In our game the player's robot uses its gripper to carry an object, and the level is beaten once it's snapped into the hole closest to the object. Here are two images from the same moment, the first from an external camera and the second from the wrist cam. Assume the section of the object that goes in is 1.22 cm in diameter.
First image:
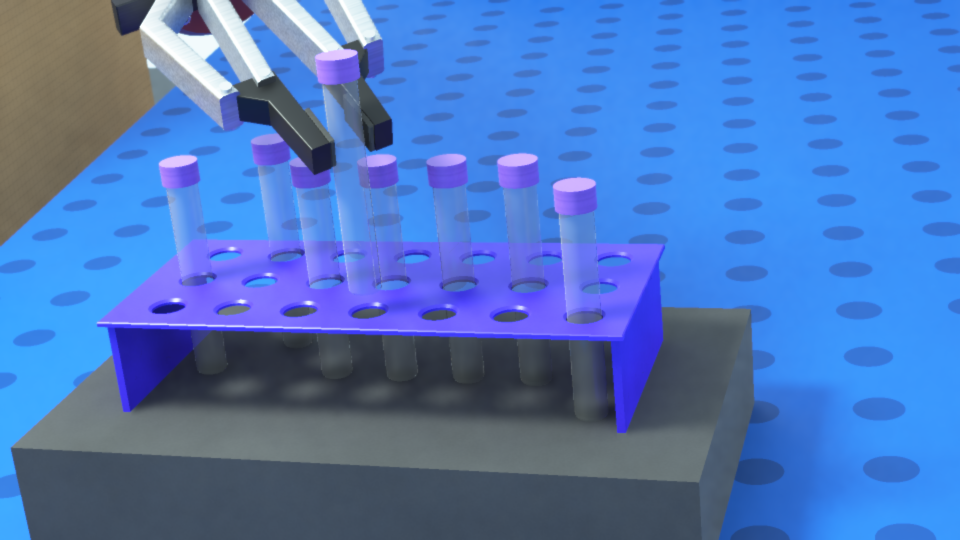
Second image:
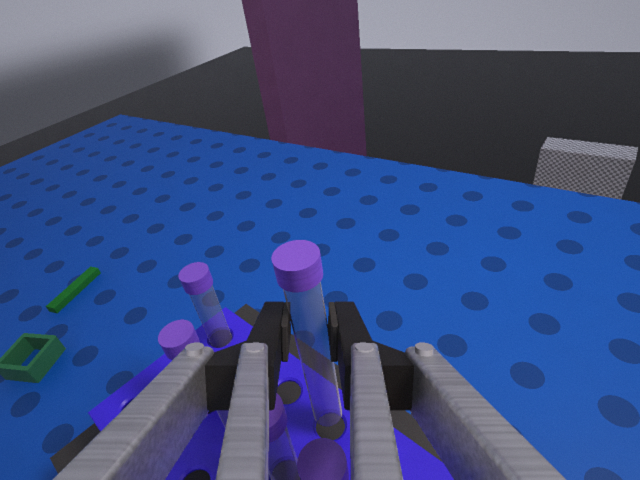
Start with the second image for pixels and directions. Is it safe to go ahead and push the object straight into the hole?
Yes. It's lined up and straight, so push it straight in.
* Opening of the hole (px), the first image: [368, 310]
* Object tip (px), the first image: [365, 289]
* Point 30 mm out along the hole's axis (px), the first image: [358, 233]
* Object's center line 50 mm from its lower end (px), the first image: [349, 159]
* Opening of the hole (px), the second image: [329, 424]
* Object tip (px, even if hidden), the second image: [328, 413]
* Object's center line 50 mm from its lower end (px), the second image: [312, 337]
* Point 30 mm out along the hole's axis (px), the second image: [321, 385]
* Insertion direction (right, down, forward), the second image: [0.14, 0.79, 0.60]
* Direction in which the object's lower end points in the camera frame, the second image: [0.14, 0.79, 0.60]
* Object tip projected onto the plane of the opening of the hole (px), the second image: [330, 424]
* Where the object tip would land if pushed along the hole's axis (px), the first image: [368, 311]
